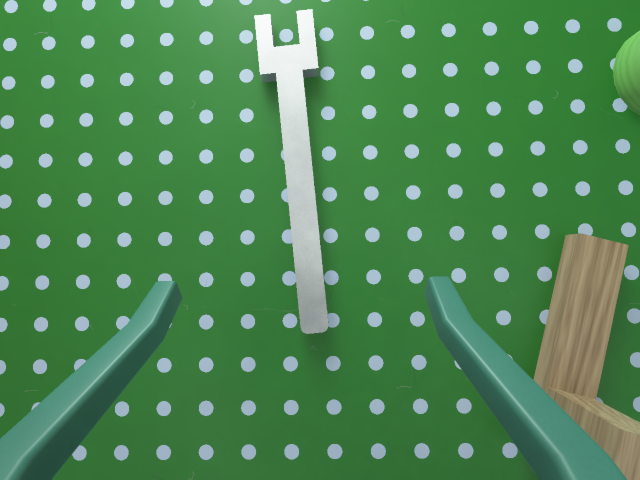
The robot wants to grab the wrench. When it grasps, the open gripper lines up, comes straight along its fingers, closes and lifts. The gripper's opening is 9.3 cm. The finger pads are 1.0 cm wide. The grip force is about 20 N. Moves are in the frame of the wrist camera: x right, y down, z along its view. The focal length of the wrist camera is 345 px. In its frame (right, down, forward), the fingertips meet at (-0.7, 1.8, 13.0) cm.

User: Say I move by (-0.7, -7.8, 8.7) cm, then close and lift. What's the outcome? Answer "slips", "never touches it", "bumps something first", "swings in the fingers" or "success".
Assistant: success
